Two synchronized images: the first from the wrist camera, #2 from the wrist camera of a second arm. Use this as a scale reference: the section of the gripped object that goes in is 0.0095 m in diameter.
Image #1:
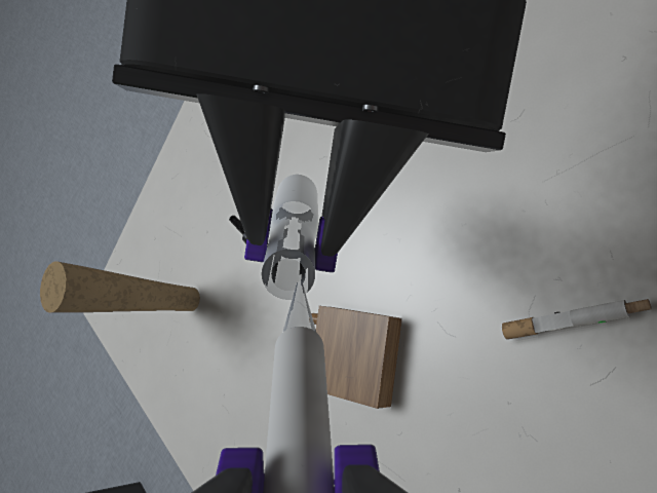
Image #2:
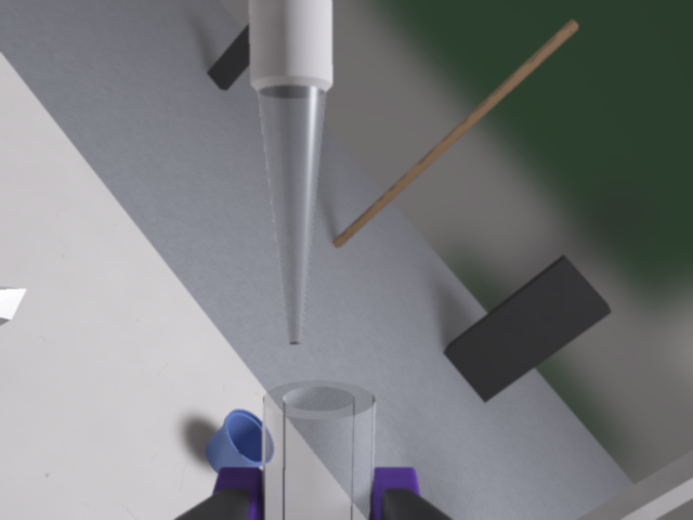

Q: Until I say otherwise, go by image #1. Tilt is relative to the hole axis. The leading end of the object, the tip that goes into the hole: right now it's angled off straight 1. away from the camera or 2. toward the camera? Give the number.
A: 2
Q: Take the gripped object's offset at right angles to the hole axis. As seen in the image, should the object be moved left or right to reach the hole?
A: Left
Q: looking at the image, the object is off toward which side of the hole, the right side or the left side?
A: the right side
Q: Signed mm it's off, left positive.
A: -3.6 mm
